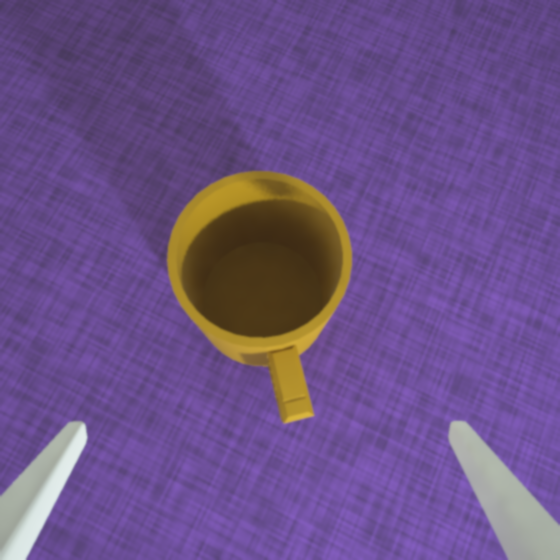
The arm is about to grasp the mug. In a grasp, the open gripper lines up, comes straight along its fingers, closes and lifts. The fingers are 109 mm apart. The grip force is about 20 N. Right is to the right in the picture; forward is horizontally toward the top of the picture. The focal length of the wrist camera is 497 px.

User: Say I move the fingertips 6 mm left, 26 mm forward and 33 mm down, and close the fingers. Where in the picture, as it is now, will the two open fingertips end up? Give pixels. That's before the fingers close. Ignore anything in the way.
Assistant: (109, 354) and (398, 354)

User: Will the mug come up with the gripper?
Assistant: No.

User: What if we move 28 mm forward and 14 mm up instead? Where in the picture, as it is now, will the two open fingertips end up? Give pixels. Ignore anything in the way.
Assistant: (78, 329) and (457, 330)

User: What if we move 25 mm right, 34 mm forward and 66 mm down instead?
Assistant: (203, 346) and (447, 346)

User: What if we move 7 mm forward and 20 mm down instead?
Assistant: (108, 408) and (427, 408)

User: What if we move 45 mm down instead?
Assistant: (127, 426) and (408, 425)

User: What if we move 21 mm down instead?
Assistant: (108, 428) and (428, 428)
